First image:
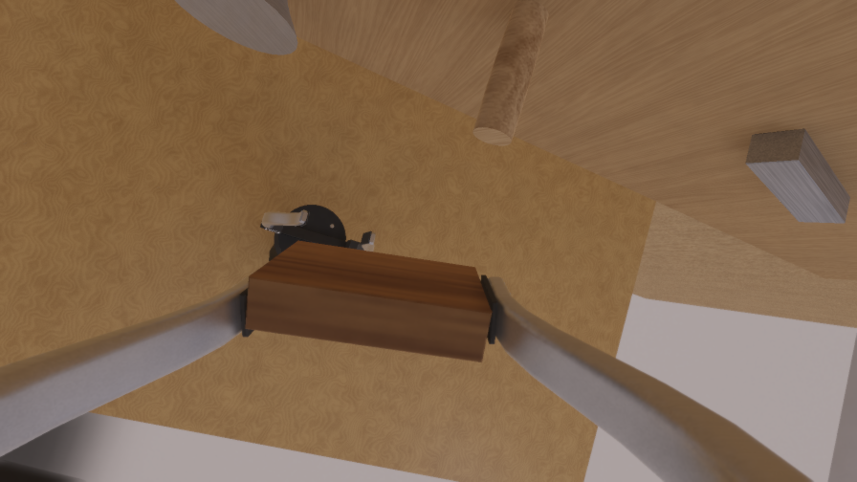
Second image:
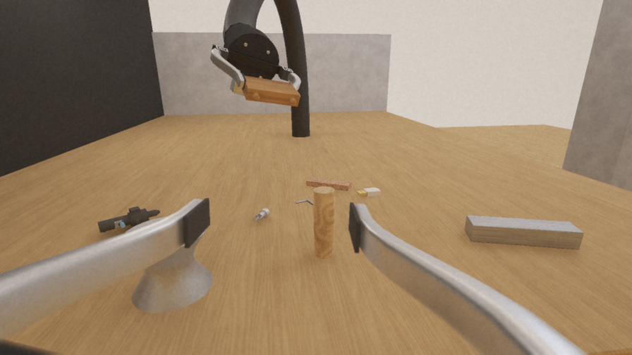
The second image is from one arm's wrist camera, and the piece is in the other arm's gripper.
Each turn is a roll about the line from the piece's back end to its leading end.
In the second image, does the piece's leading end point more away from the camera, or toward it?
toward
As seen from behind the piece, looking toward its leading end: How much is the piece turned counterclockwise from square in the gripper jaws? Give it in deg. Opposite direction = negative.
-7
